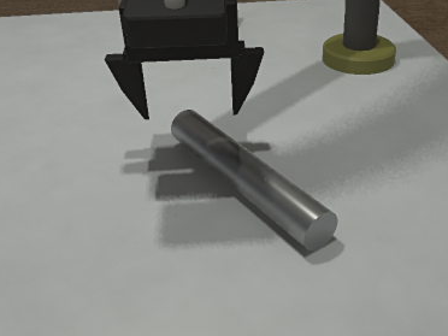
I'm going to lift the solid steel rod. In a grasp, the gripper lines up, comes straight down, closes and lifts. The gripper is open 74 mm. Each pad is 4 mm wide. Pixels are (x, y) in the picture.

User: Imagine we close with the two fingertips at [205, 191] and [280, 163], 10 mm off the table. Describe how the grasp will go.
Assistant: It's held firmly, and lifts cleanly.
